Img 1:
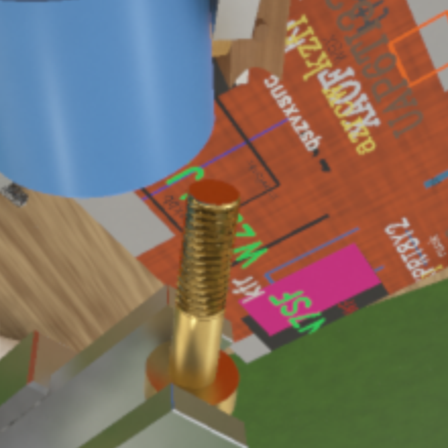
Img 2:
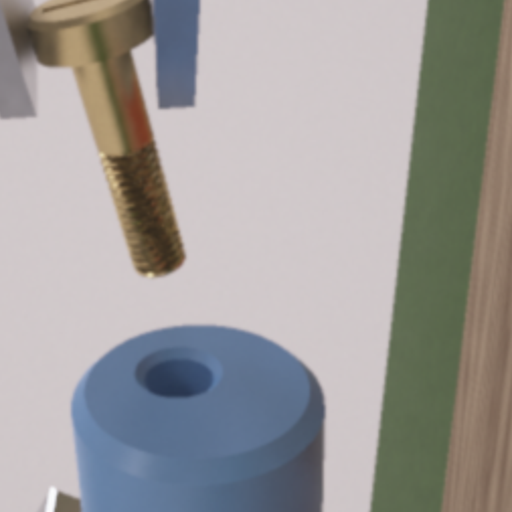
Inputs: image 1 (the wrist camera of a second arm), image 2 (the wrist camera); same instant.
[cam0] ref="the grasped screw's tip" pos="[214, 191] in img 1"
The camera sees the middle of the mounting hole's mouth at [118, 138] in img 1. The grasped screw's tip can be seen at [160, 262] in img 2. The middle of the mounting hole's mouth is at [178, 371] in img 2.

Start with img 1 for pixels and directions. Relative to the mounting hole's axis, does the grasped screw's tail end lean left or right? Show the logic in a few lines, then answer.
Tip at [214, 191]
30 mm back along its center line: [197, 323]
If it were straight, that would be at [218, 303]
The difference has a component of 23.8 px left
At about 5.04 px/mm, that's 23.8 / 5.04 = 4.7 mm
Its tail end leans asin(4.7 / 30) = 9° that way, so its tip points right
=> Left
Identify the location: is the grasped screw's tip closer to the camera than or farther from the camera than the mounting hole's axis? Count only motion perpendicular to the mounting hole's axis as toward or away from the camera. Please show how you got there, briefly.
Img 1: tip at [214, 191], mounting hole at [118, 138]
Img 2: tip at [160, 262], mounting hole at [178, 371]
Let g be the gap along the axis, d the offset away from img 1's camera, and s the offset to the right in img 1
s ≈ 16.0 mm
In img 1 it looks 11.8 mm out along the axis: 0.8 g - 0.6 d + 0.05 s = 11.8
In img 2 it looks -2.2 mm across the axis (right is positive): 1.0 d = -2.2
Solving: g = 12.1 mm, d = -2.2 mm
=> Closer
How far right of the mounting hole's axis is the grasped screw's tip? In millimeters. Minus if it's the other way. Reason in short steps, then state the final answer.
Tip at [214, 191], mounting hole at [118, 138]
Gap along the axis ≈ 12.2 mm
Pushed straight in, it lands at [211, 137]
Its miss has a component of 92.8 px right
Scale that way ≈ 5.81 px/mm
Offset = 92.8 / 5.81 = 16.0 mm
=> 16.0
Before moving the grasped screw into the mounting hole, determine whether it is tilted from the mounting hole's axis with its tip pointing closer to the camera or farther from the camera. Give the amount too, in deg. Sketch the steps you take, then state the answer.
Tip at [214, 191]
30 mm back along its center line: [197, 323]
If it were straight, that would be at [218, 303]
The difference has a component of 21.6 px closer to the camera
At about 4.01 px/mm, that's 21.6 / 4.01 = 5.4 mm
Its tail end leans asin(5.4 / 30) = 10° that way, so its tip points farther from the camera
=> Farther, 10°
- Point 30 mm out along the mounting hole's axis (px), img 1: [134, 259]
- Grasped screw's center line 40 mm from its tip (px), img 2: [100, 54]
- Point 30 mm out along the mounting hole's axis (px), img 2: [169, 201]
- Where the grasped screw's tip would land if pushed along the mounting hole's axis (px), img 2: [163, 321]
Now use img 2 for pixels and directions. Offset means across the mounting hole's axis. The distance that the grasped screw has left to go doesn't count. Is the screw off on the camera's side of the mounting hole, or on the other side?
the other side
